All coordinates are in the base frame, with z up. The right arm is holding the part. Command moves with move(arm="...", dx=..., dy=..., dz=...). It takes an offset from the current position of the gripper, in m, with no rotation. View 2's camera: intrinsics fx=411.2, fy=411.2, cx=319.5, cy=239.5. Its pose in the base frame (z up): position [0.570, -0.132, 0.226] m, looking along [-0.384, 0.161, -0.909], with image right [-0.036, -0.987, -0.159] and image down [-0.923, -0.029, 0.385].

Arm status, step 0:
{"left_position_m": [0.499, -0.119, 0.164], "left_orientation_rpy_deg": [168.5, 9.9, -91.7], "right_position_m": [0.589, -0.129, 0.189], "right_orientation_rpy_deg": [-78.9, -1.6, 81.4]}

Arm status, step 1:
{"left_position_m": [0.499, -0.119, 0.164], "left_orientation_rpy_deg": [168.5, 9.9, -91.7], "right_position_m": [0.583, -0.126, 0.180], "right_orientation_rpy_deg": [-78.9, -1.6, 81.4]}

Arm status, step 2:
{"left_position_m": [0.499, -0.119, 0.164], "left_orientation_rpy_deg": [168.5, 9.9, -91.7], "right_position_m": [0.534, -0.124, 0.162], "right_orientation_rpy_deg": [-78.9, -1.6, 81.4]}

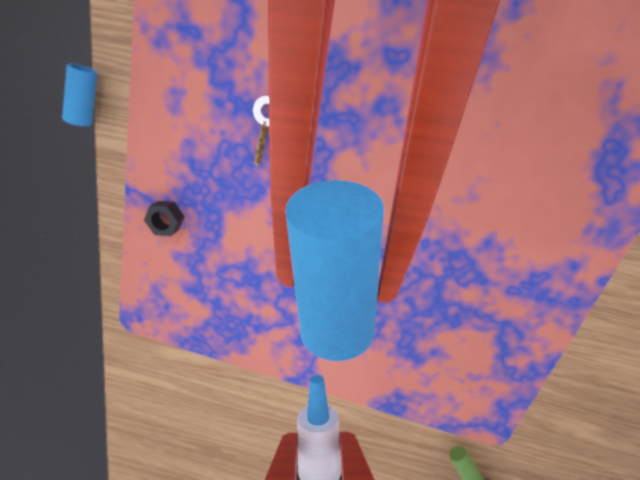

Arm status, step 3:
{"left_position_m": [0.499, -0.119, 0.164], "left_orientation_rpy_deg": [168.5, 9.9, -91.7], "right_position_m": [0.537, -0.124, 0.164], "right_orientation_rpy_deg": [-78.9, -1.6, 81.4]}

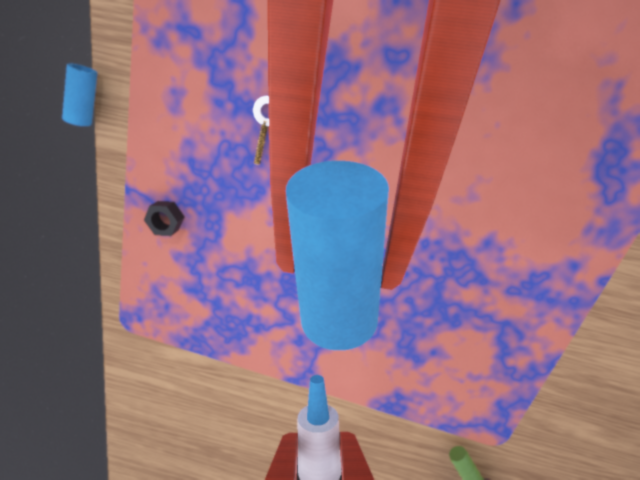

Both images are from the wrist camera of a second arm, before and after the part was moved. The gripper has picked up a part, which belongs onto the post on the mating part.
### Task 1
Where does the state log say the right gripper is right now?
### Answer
[0.537, -0.124, 0.164]

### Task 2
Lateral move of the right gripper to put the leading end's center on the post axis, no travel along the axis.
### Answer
move(arm="right", dx=0.000, dy=0.005, dz=0.001)

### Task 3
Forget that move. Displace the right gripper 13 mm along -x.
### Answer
move(arm="right", dx=-0.013, dy=0.000, dz=0.000)
